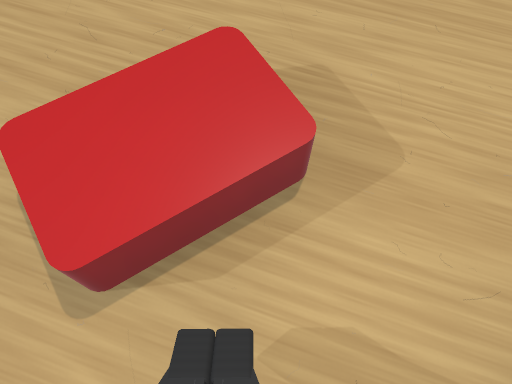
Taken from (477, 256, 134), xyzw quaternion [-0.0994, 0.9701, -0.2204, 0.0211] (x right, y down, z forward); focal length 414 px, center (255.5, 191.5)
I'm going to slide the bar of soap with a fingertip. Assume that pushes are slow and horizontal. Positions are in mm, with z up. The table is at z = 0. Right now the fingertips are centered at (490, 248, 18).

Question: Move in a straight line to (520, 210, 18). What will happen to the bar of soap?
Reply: It slides, and turns clockwise by about 15° (seen from above).
